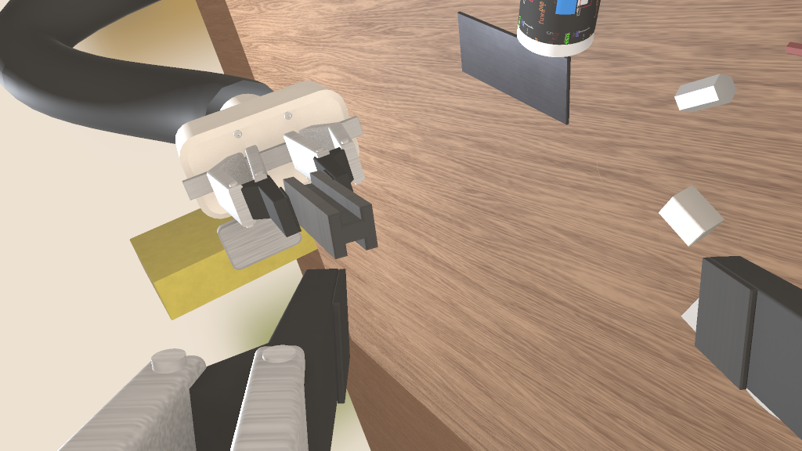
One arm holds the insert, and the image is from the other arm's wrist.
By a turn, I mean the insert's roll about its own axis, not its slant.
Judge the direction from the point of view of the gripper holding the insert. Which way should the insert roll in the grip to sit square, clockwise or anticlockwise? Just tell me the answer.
Clockwise
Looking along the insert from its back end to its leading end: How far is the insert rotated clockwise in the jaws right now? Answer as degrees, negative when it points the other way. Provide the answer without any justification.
-9
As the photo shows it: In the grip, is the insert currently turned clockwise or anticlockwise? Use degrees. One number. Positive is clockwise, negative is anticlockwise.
9
